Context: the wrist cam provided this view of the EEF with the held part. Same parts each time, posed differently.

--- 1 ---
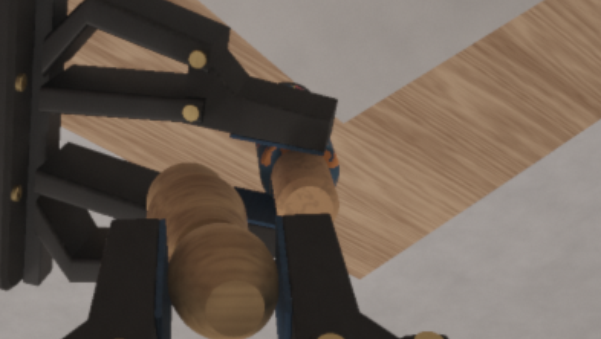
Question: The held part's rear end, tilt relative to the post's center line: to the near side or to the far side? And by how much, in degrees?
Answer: 10° to the near side
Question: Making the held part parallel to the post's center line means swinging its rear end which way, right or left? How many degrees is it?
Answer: 8° left

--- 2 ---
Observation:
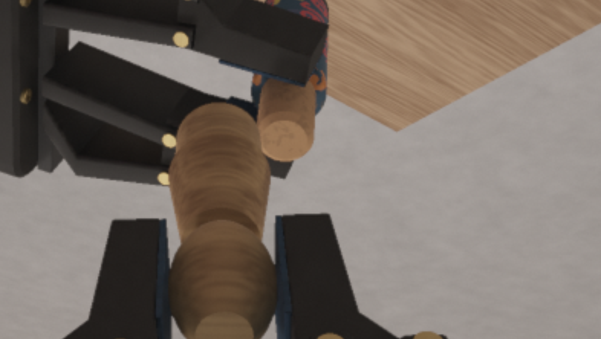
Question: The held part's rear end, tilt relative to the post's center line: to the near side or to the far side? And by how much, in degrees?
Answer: 11° to the near side
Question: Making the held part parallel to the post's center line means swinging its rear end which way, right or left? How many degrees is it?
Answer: 5° left

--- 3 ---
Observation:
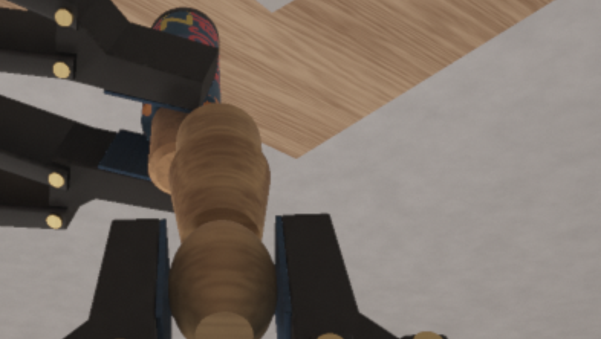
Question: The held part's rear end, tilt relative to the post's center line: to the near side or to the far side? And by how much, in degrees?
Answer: 8° to the near side
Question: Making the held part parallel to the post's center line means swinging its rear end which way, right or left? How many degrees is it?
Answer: 0°

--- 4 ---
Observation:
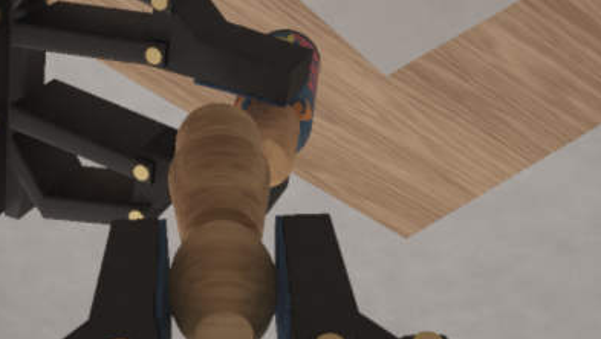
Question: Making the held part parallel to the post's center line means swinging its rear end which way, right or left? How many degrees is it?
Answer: 8° left

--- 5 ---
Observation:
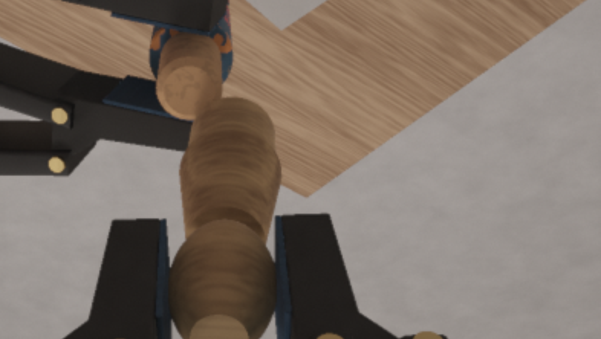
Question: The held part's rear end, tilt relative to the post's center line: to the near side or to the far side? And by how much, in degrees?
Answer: 1° to the far side
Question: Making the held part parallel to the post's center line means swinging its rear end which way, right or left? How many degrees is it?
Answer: 3° right

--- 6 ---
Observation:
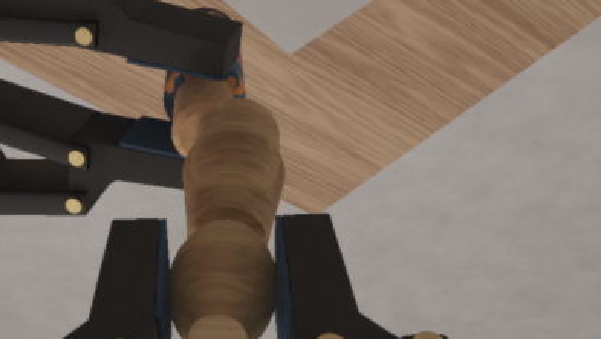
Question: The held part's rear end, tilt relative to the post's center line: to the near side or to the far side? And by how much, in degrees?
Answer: 1° to the far side
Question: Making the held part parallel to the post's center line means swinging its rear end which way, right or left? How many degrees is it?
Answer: 4° right

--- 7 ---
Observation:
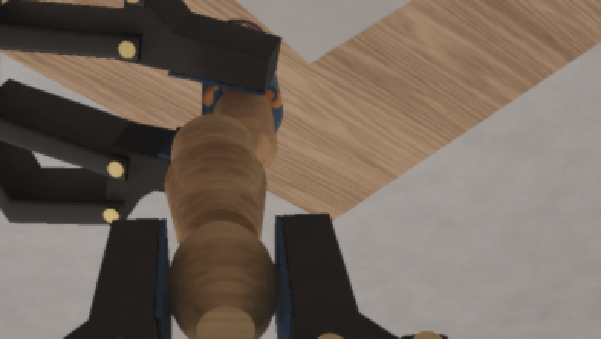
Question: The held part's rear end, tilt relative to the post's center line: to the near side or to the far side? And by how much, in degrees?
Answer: 3° to the near side
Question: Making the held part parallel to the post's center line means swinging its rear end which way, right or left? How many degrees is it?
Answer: 1° left

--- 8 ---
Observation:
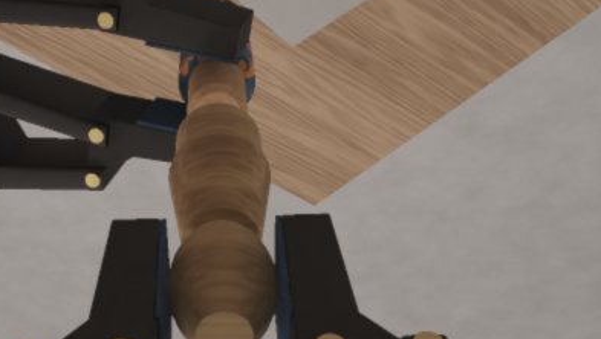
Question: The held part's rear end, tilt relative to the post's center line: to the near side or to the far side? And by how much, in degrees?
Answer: 0°
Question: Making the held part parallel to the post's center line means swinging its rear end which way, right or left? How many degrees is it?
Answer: 0°
